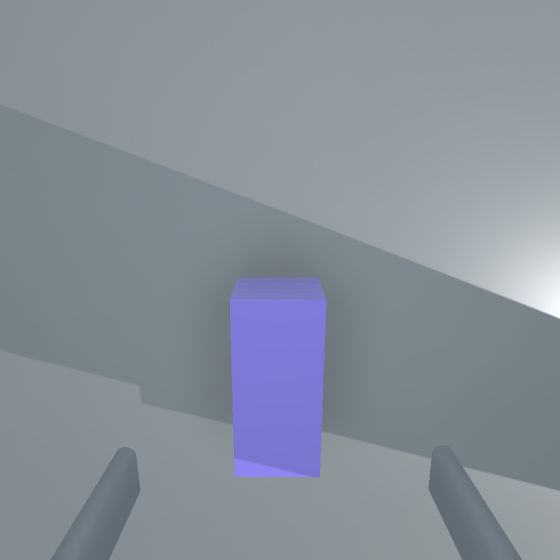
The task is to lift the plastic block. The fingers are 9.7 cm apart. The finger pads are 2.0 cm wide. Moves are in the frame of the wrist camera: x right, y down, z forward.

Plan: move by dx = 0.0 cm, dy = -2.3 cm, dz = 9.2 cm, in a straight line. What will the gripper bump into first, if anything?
The table

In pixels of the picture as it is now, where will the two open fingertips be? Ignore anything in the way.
(198, 350) and (367, 348)
